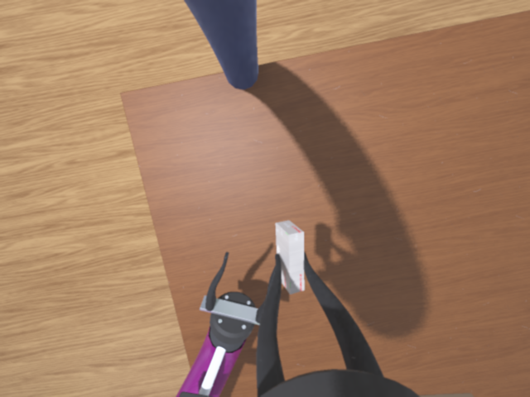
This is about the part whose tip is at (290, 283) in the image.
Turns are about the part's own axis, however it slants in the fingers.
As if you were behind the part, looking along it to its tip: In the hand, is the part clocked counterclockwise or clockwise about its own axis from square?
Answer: counterclockwise

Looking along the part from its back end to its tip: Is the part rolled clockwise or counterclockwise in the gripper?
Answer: counterclockwise
